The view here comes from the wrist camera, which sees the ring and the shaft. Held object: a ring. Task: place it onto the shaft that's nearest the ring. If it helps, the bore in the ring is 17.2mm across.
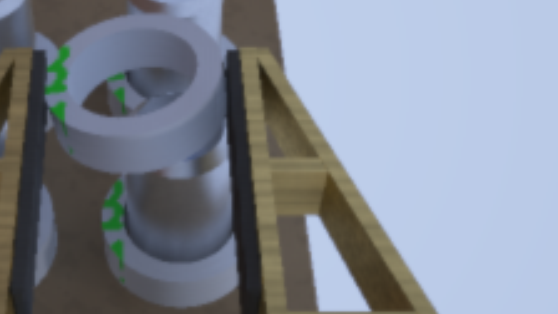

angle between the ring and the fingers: 95°
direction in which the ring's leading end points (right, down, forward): [0.17, 0.74, 0.66]
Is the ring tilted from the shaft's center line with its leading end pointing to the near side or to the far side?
near side
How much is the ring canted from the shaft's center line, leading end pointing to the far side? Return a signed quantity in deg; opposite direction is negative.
-4
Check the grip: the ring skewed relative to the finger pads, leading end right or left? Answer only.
right
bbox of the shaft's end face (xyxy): [134, 92, 224, 160]
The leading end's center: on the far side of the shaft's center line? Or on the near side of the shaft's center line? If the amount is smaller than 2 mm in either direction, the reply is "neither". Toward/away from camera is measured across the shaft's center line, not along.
neither
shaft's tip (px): [179, 125]
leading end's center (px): [140, 109]
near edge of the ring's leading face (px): [140, 174]
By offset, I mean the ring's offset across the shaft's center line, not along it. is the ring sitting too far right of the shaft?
no
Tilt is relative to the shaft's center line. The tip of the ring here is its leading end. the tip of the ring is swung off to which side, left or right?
right
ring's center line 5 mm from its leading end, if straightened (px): [139, 84]
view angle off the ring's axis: 47°
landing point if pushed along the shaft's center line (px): [141, 125]
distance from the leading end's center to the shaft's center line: 5.1 mm
